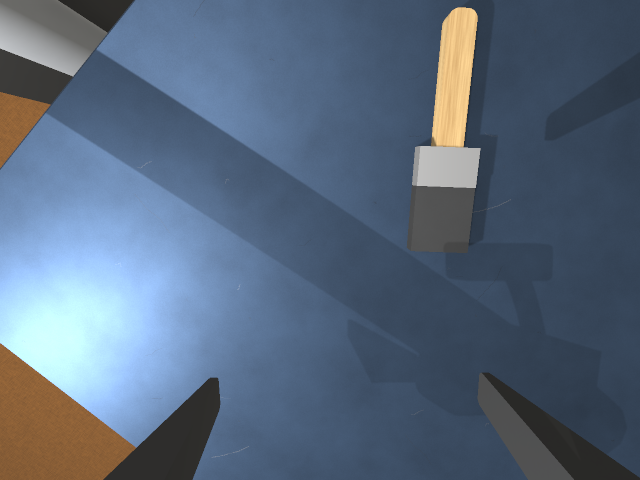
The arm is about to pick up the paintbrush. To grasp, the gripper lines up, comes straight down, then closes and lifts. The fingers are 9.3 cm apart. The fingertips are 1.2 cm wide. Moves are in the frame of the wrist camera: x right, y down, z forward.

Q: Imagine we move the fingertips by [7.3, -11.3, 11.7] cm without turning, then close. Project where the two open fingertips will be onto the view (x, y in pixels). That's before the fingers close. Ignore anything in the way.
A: [375, 153] and [511, 150]

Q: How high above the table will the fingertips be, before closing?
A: 0.5 cm

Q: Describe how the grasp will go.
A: It's held firmly, and lifts cleanly.
